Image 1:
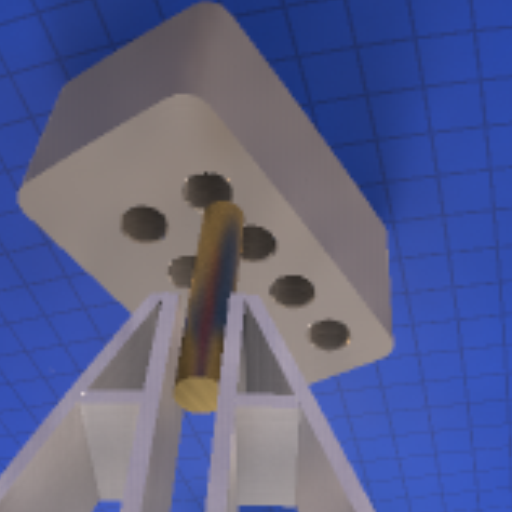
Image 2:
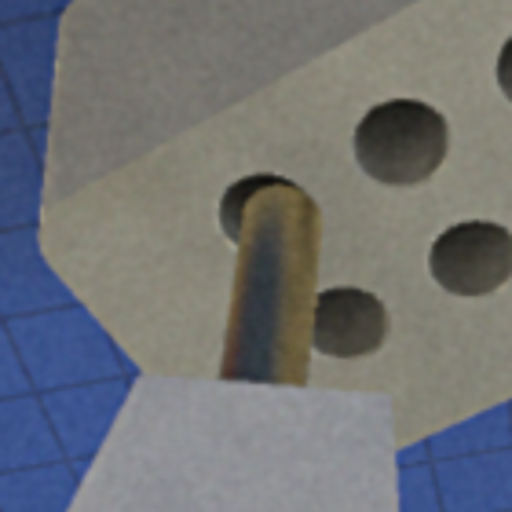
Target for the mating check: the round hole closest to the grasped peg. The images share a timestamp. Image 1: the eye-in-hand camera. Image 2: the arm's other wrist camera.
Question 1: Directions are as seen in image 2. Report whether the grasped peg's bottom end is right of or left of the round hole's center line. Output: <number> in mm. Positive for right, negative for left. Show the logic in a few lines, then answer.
Leading end at [283, 221], round hole at [265, 217]
Gap along the axis ≈ 5.0 mm
Pushed straight in, it lands at [281, 186]
Its miss has a component of 17.6 px right
Scale that way ≈ 11.58 px/mm
Offset = 17.6 / 11.58 = 1.5 mm
So: 1.5

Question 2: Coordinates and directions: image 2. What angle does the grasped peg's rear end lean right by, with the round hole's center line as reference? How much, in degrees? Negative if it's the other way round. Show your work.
Leading end at [283, 221]
20 mm back along its center line: [264, 373]
If it were straight, that would be at [290, 376]
The difference has a component of 26.2 px left
At about 13.05 px/mm, that's 26.2 / 13.05 = 2.0 mm
Its rear end leans asin(2.0 / 20) = 6° that way, so its leading end points right
So: -6

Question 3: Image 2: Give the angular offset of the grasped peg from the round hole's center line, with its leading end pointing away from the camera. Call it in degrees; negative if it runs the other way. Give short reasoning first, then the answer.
If it were straight, the grasped peg would be seen about 35° from end-on
It's seen about 34° from end-on
Its rear end leans 35 - 34 = 1° towards the camera, so its leading end points away from the camera
So: 1

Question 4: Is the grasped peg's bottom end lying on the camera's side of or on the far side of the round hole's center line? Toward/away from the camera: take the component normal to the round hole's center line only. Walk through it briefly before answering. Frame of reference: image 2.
Image 2: leading end at [283, 221], round hole at [265, 217]
Image 1: leading end at [223, 218], round hole at [207, 193]
Let g be the gap along the axis, d the offset away from image 2's camera, and s the offset to the right in image 2
s ≈ 1.5 mm
In image 2 it looks 0.3 mm out along the axis: 0.57 g + 0.82 d - 0.01 s = 0.3
In image 1 it looks 3.3 mm across the axis (right is positive): -0.98 d + 0.21 s = 3.3
Solving: g = 4.9 mm, d = -3.0 mm
So: Camera's side
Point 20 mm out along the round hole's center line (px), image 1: [194, 273]
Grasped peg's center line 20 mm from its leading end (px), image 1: [213, 292]
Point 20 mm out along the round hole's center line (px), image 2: [270, 366]
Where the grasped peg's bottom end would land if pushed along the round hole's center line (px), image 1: [226, 199]
